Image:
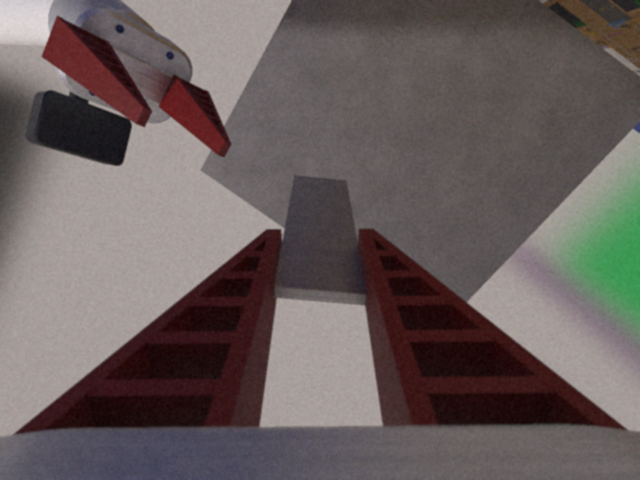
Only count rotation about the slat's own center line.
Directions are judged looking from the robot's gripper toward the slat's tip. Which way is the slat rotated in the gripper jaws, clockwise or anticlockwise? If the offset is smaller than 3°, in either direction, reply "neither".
clockwise
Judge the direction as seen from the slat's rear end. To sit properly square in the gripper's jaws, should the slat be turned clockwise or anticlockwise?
anticlockwise
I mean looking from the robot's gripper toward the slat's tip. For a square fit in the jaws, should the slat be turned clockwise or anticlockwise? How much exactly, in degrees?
anticlockwise, 6°
